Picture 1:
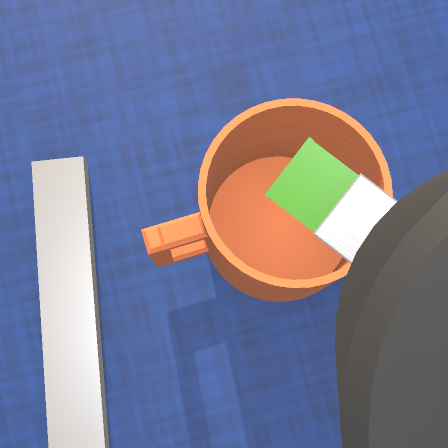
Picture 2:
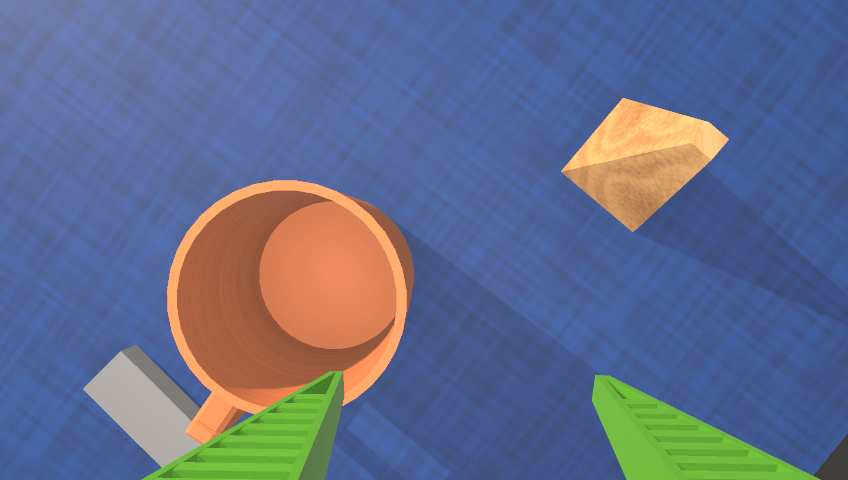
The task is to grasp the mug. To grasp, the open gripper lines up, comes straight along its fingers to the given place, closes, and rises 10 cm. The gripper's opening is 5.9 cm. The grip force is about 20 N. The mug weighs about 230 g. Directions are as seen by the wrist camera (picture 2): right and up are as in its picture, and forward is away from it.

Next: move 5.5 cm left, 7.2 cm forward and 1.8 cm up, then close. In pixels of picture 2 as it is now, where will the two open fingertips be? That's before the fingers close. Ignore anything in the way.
(237, 279) and (386, 281)

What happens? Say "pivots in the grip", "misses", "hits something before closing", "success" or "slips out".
hits something before closing
